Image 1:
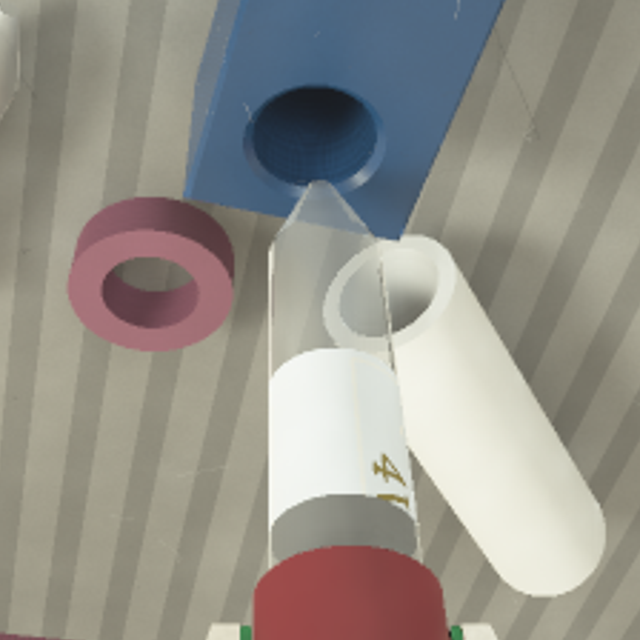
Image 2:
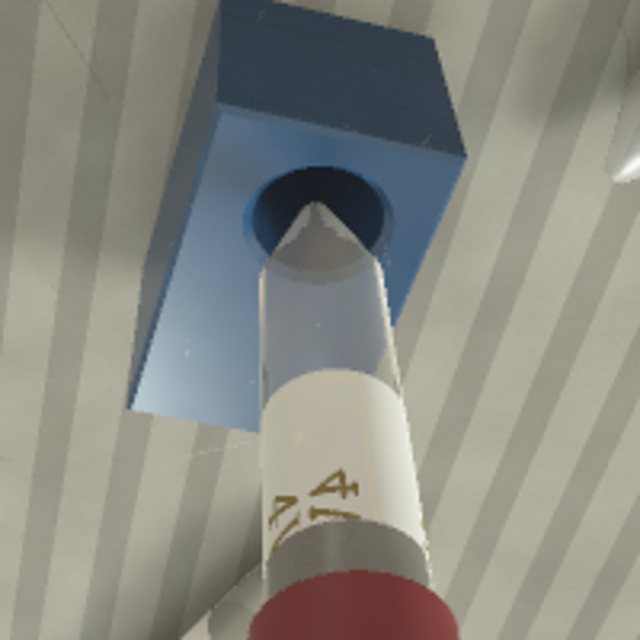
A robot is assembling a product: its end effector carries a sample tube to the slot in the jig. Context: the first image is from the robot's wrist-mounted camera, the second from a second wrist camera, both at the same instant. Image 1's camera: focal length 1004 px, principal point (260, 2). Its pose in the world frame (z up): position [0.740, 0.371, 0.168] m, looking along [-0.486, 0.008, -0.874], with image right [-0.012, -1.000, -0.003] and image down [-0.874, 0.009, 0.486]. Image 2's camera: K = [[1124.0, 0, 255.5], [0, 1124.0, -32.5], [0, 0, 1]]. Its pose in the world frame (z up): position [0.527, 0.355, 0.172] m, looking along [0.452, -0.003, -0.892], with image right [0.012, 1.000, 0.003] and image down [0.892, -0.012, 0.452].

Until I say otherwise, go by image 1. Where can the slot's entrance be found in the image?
(314, 143)
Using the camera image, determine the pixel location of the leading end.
(320, 189)
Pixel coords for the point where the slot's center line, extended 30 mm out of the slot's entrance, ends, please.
(324, 276)
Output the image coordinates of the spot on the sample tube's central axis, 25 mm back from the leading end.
(328, 308)
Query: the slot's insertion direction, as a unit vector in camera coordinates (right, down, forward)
[0.00, -0.49, 0.87]
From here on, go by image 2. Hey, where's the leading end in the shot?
(315, 214)
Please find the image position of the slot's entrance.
(318, 226)
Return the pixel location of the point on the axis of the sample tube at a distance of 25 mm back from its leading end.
(326, 337)
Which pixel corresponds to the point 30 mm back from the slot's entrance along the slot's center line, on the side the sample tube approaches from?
(330, 377)
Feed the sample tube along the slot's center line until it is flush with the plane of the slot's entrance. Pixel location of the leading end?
(313, 195)
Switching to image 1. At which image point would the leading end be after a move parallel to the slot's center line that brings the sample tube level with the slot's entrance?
(319, 172)
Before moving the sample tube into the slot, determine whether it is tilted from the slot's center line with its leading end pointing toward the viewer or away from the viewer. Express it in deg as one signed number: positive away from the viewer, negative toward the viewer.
-2
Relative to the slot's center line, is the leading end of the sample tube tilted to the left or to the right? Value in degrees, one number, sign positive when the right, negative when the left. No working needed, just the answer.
0
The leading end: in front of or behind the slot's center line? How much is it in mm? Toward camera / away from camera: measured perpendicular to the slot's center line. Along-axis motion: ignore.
5.9 mm behind
